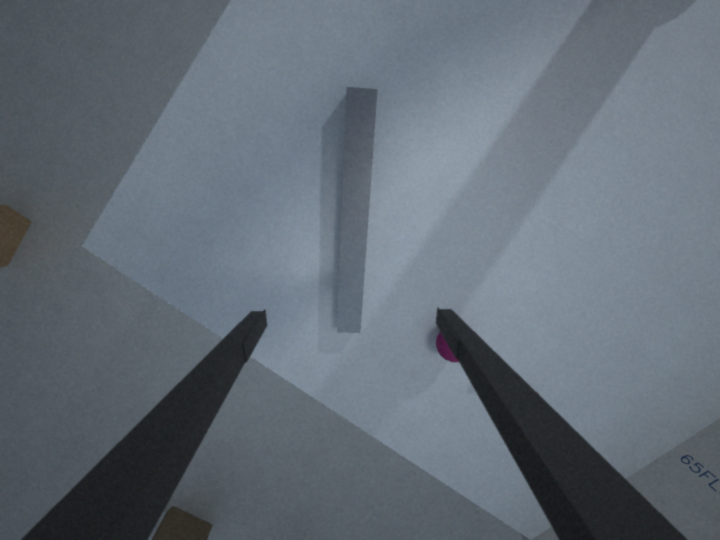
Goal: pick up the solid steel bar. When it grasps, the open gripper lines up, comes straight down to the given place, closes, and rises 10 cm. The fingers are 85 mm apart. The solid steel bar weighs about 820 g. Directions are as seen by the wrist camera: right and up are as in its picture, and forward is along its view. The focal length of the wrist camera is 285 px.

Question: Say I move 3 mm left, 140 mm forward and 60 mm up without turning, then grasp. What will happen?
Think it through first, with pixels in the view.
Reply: Open fingertips: [309, 233] and [395, 232]
Their height above the table: 10 mm
Way in: clear.
The fingers overlap it by 8 mm from their tips.
Width at the pads: 25 mm
Once gripped, the pads press on it head-on.
Weight: about 820 g
Center of mass: [354, 225], 8 mm horizontally from the middle of where it's gripped
The pads can hold that.
Answer: It's held firmly, and lifts cleanly.
